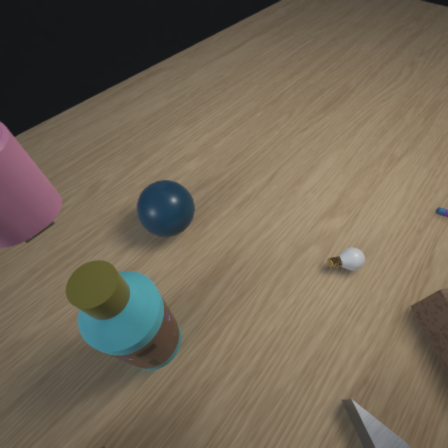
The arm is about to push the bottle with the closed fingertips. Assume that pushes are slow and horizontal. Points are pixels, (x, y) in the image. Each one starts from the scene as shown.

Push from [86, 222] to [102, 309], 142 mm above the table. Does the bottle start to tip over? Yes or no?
Yes

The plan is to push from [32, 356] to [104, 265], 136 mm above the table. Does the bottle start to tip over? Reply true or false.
true
